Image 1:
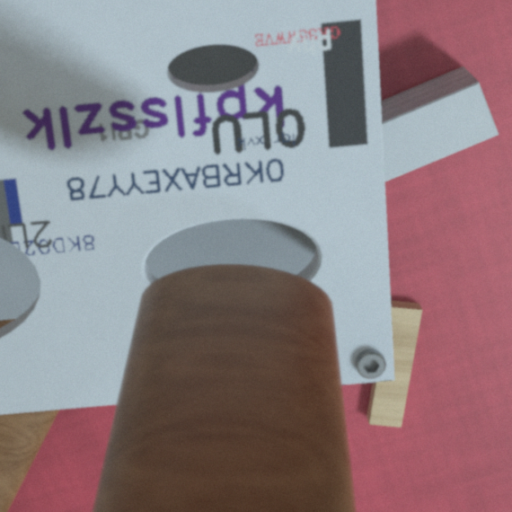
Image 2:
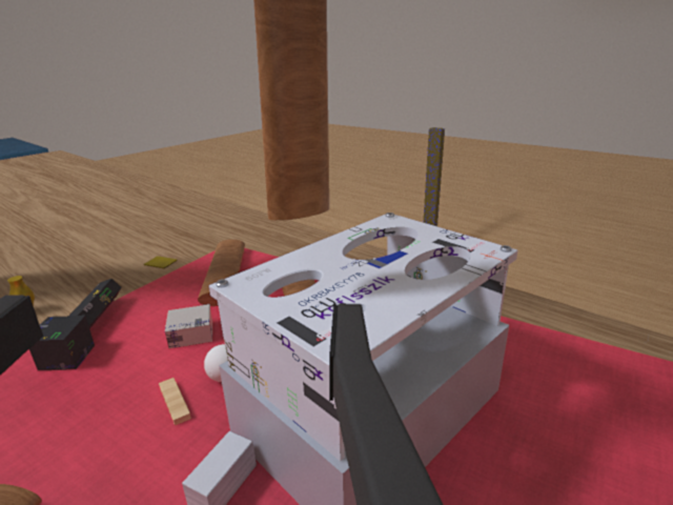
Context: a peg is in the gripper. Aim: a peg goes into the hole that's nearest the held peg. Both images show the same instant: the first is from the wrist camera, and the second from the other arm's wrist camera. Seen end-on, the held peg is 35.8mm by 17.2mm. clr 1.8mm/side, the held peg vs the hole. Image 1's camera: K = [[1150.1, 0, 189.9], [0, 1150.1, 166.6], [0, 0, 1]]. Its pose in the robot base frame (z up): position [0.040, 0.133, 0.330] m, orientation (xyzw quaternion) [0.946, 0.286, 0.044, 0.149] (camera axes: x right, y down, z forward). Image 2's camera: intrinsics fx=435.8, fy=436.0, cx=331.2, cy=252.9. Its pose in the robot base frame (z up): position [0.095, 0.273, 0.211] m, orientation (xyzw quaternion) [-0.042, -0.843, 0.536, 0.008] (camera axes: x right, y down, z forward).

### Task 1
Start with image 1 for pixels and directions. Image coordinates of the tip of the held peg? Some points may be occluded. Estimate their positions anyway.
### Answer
(236, 306)
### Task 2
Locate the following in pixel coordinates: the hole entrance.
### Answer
(231, 263)
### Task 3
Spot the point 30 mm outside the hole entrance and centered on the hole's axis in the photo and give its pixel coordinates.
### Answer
(236, 322)
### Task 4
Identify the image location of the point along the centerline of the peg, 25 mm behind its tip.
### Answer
(232, 375)
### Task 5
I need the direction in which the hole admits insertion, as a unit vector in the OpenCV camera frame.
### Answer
[0.00, -0.31, 0.95]
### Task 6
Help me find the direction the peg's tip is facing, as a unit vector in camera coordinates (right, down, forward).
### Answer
[0.06, -0.35, 0.94]
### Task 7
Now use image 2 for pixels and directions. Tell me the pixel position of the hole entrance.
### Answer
(293, 282)
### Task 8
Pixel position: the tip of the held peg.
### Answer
(299, 213)
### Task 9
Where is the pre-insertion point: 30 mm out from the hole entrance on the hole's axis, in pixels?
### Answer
(290, 233)
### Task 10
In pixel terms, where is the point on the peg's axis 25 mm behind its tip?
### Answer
(297, 163)
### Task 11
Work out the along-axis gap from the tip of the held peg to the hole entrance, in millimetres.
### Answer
44.1
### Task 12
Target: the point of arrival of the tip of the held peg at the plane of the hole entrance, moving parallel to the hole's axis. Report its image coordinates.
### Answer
(304, 288)
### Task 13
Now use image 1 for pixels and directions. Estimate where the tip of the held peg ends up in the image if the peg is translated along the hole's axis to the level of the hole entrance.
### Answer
(229, 222)
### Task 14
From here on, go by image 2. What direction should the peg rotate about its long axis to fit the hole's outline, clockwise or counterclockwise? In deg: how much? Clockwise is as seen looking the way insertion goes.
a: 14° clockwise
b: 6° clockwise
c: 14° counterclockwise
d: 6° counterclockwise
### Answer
d
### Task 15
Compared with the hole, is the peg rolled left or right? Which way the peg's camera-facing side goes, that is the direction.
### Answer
Left
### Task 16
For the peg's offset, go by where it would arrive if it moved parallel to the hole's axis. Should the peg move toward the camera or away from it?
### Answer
away
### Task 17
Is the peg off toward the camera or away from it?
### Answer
toward
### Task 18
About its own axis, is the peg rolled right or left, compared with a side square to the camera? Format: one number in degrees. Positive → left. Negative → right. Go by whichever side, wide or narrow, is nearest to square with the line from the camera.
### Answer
-33
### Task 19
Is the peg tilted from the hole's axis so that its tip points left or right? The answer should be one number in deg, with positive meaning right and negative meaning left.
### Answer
-2
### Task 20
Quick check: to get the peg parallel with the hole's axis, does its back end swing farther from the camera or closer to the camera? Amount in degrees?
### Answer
4° closer
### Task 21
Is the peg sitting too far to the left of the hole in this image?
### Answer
No
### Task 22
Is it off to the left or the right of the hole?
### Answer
right
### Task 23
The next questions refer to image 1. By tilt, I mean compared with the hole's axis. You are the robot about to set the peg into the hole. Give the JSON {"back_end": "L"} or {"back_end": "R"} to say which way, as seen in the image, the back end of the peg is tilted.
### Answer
{"back_end": "L"}
